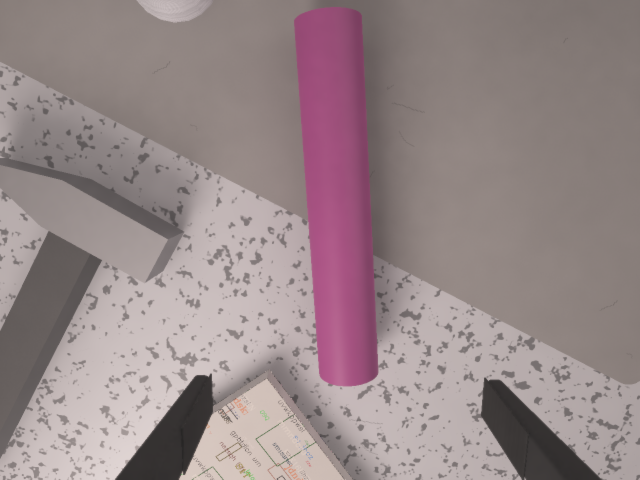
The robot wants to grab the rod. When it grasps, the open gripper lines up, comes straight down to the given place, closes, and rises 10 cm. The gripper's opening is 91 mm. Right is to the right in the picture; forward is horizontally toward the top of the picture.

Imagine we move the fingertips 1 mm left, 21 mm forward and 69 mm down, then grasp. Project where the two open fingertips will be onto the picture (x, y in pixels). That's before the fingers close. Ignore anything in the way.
(243, 279) and (430, 282)

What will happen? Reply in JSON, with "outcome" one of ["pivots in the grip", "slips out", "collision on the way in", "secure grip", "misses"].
{"outcome": "slips out"}

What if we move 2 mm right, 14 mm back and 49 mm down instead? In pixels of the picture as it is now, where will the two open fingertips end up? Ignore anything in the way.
(245, 365) and (444, 368)

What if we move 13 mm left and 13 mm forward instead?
(173, 357) and (446, 361)

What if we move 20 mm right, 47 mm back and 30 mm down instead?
(281, 457) and (495, 460)

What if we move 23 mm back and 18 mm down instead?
(226, 422) and (461, 426)

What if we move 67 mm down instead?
(246, 322) and (432, 325)

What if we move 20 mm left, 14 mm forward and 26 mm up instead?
(112, 394) and (445, 399)
